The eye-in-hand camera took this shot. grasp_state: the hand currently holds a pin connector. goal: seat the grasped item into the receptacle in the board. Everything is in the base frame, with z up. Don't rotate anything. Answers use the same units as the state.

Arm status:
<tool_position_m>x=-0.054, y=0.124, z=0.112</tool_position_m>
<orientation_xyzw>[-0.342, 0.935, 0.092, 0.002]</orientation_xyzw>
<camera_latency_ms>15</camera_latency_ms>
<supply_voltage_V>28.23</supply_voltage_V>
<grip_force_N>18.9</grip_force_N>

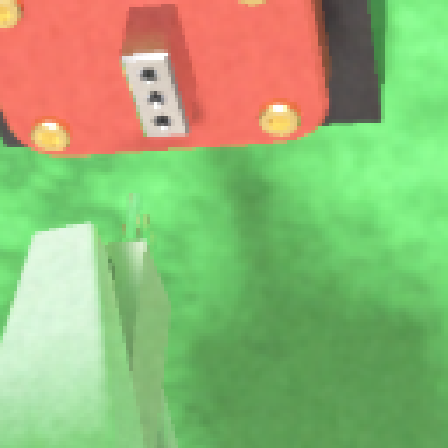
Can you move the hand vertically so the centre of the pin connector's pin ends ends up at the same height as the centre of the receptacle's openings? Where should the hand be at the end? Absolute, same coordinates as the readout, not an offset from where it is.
x=-0.054, y=0.124, z=0.097

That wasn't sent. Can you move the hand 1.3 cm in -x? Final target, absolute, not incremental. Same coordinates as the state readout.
x=-0.067, y=0.124, z=0.112
